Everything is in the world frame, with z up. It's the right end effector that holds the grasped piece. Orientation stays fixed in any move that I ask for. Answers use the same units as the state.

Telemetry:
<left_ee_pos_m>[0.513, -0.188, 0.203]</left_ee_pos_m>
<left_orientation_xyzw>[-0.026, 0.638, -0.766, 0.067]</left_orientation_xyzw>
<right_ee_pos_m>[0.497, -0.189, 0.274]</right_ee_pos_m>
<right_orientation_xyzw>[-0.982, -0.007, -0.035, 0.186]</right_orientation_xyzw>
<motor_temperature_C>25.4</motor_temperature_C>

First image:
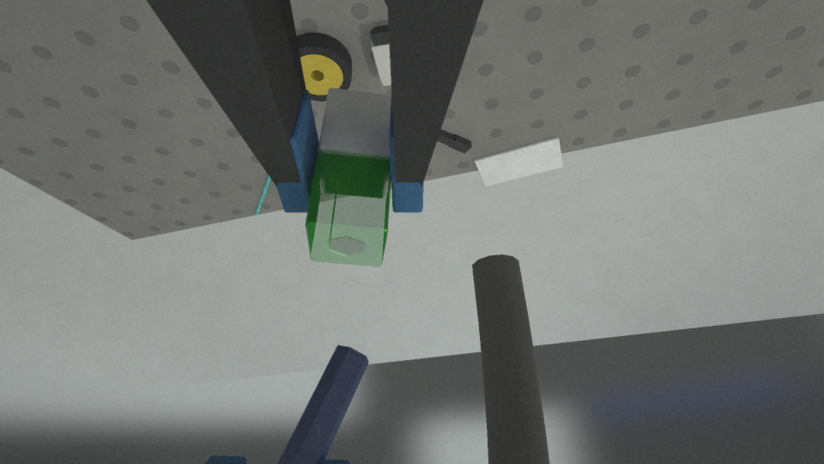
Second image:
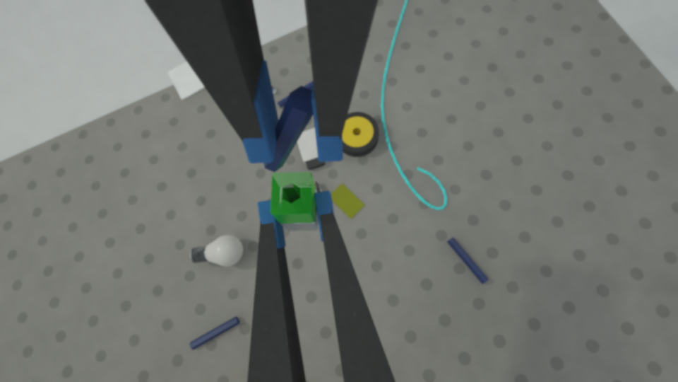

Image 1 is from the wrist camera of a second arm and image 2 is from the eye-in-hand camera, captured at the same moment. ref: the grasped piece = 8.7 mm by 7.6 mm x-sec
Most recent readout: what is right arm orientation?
[-0.982, -0.007, -0.035, 0.186]
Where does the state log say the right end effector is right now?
[0.497, -0.189, 0.274]
